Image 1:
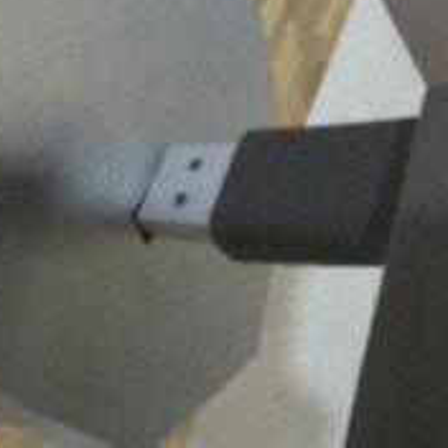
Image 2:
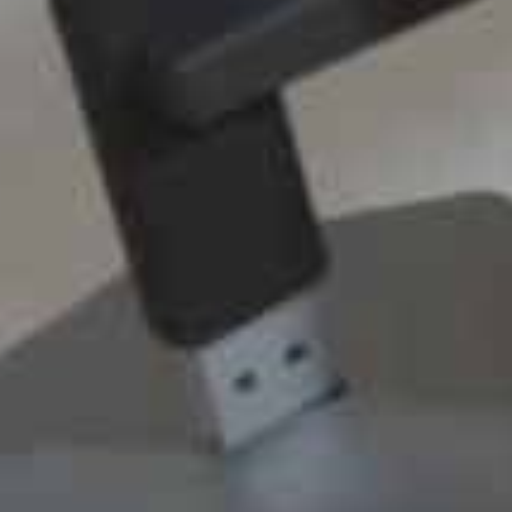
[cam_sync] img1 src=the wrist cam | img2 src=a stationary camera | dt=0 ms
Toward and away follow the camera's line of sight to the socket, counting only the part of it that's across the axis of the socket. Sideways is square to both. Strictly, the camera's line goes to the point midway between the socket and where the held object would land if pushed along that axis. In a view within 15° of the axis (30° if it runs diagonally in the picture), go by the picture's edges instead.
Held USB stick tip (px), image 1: (162, 191)
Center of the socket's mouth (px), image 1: (161, 201)
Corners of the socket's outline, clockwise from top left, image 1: (176, 158), (190, 190), (146, 247), (128, 213)
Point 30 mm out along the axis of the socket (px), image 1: (390, 200)
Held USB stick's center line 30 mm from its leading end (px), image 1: (385, 190)
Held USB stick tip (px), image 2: (271, 409)
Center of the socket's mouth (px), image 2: (273, 405)
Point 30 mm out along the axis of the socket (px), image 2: (162, 130)
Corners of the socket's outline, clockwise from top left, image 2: (198, 419), (333, 363), (348, 392), (212, 448)
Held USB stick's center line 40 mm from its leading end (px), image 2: (163, 34)
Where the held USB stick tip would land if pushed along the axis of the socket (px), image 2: (273, 415)
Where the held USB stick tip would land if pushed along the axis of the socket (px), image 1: (158, 190)
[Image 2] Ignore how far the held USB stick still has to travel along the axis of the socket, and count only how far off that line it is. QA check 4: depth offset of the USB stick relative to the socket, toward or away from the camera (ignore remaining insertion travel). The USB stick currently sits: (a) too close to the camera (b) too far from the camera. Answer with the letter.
a
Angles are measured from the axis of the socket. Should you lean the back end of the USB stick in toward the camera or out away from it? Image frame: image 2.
away
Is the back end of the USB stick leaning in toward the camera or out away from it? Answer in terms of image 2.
toward
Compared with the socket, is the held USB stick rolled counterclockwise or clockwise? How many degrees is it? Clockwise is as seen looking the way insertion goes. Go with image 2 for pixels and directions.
Counterclockwise, 19.0°
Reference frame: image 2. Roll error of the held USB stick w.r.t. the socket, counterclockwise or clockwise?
Counterclockwise
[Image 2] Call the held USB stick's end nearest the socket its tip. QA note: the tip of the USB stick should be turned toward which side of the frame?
Right
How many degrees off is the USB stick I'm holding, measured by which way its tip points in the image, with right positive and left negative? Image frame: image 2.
-4.8°
